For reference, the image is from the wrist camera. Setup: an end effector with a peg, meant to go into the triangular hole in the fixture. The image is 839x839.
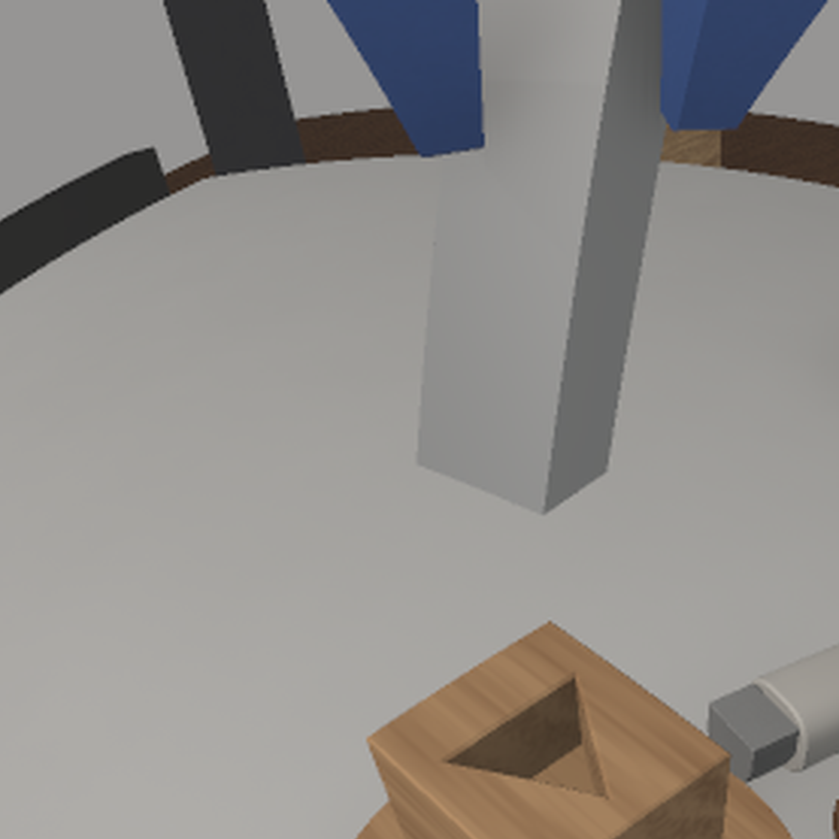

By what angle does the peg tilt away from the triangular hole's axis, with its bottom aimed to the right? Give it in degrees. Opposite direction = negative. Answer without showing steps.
-13.4

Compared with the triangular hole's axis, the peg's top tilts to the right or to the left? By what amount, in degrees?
right, 13.4°

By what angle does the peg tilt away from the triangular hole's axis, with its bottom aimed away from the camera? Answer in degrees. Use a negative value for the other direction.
-15.8

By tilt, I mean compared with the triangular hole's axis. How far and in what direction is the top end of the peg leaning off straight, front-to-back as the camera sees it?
15.8° away from the camera

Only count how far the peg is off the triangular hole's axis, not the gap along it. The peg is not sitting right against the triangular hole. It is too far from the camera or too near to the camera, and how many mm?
Too far from the camera, by 4.2 mm.

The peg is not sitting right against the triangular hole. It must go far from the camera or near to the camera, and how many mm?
Near to the camera, by 4.2 mm.

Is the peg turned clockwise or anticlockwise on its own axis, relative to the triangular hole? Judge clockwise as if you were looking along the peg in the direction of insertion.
clockwise
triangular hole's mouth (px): [542, 739]
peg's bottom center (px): [522, 481]
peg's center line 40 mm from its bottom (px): [574, 97]
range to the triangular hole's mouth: 11.9 cm
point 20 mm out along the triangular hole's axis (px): [523, 620]
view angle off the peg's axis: 74.4°
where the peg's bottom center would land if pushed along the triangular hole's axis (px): [554, 714]
